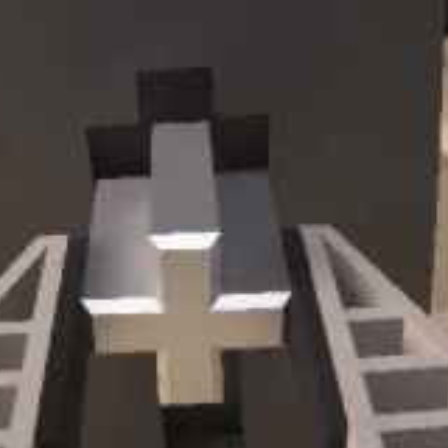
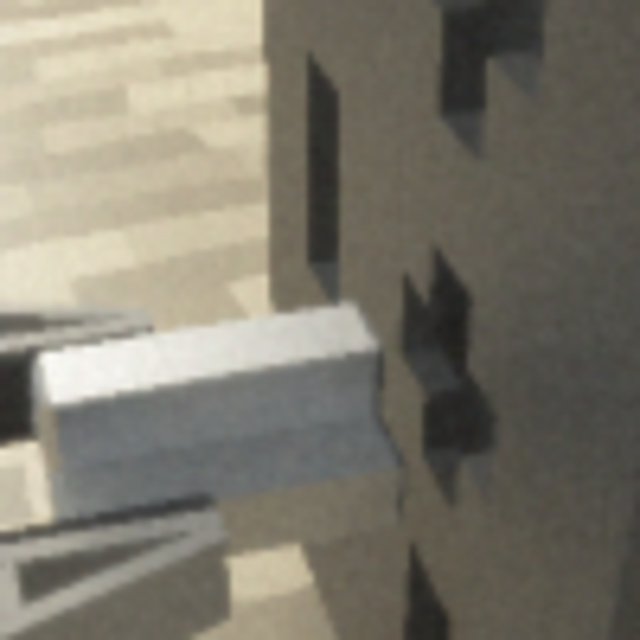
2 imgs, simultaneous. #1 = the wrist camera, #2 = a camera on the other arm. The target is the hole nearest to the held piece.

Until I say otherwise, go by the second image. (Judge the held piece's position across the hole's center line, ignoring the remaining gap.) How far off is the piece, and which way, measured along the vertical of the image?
2.3 mm toward the bottom
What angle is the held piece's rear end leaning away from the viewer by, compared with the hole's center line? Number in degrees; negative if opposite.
0
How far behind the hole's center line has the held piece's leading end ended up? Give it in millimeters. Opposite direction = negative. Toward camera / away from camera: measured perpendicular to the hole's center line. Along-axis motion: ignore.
1.8
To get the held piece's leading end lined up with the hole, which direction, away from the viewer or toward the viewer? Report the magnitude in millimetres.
Toward, 1.8 mm
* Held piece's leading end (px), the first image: (182,196)
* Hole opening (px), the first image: (180,154)
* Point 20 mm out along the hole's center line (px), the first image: (182,222)
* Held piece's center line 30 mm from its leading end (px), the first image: (187,322)
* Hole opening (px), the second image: (444,381)
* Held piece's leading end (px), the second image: (372,418)
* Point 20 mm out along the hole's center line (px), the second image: (242,415)
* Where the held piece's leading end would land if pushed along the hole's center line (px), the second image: (443,406)
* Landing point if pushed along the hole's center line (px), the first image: (181,173)
